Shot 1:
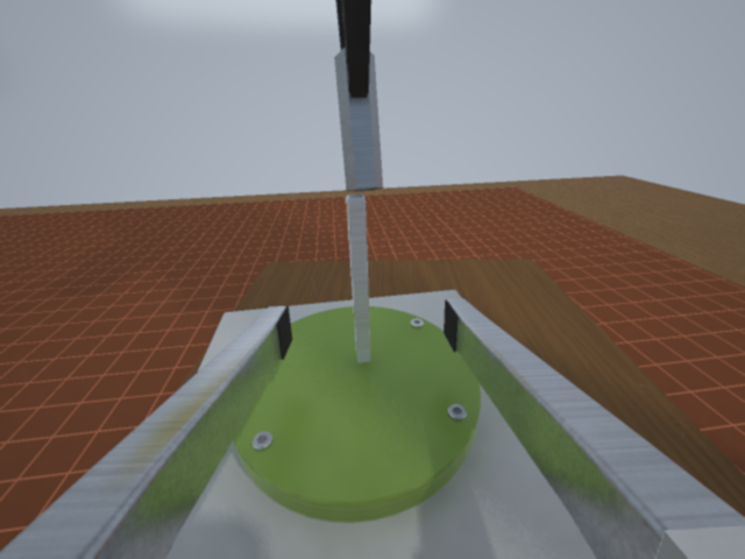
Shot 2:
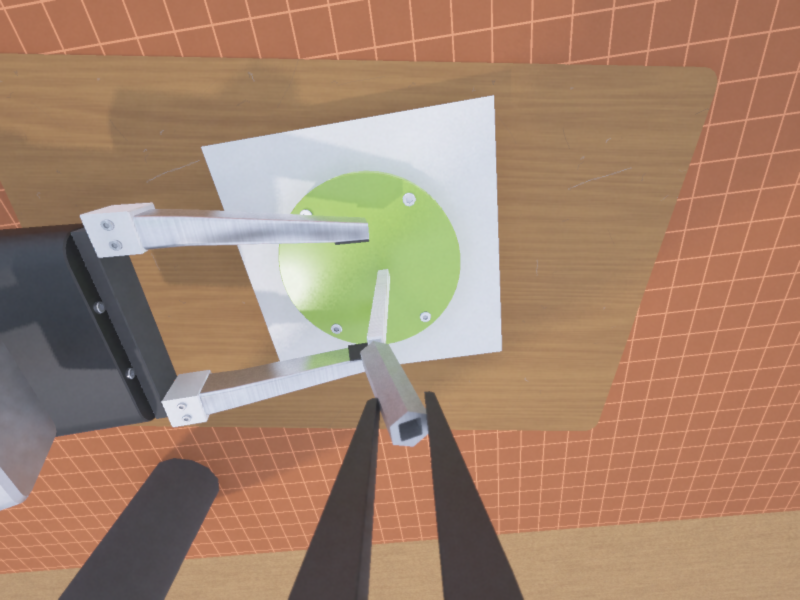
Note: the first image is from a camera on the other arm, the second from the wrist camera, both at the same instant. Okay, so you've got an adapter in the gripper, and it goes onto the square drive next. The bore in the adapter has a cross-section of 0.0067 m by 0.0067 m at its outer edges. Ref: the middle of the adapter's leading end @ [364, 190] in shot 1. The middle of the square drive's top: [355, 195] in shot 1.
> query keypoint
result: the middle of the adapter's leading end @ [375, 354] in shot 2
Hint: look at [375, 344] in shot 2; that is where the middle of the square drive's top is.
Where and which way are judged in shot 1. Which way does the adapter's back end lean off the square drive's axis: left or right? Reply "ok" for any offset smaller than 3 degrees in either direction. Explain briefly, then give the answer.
Leading end at [364, 190]
20 mm back along its center line: [360, 129]
If it were straight, that would be at [362, 127]
The difference has a component of 2.4 px left
At about 3.02 px/mm, that's 2.4 / 3.02 = 0.8 mm
Its back end leans asin(0.8 / 20) = 2° that way, so its leading end points right
=> ok
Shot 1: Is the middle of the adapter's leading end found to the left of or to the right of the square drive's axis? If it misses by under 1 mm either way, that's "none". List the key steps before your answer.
Leading end at [364, 190], square drive at [355, 195]
Gap along the axis ≈ 2.0 mm
Pushed straight on, it lands at [365, 195]
Its miss has a component of 9.6 px right
Scale that way ≈ 2.81 px/mm
Offset = 9.6 / 2.81 = 3.4 mm
=> right
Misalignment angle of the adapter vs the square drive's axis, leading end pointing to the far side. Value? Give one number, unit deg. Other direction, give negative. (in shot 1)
-17
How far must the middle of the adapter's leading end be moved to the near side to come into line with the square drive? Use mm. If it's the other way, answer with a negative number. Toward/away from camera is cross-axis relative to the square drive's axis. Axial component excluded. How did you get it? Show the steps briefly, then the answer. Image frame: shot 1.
Shot 1: leading end at [364, 190], square drive at [355, 195]
Shot 2: leading end at [375, 354], square drive at [375, 344]
Let g be the gap along the axis, d the offset away from shot 1's camera, and s the offset to the right in shot 1
s ≈ 3.4 mm
In shot 1 it looks 1.9 mm out along the axis: 0.97 g + 0.24 d = 1.9
In shot 2 it looks 0.4 mm across the axis (right is positive): 0.98 d + 0.18 s = 0.4
Solving: g = 2.0 mm, d = -0.2 mm
=> -0.2
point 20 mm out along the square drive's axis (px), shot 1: [352, 134]
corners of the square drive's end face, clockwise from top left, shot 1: [347, 194], [362, 193], [363, 197], [348, 198]
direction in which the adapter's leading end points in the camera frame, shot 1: [0.08, 0.98, 0.20]
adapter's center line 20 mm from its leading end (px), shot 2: [389, 384]
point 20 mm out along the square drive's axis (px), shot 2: [372, 376]
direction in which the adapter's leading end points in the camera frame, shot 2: [-0.30, -0.36, 0.88]
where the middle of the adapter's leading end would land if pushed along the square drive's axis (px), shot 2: [376, 351]
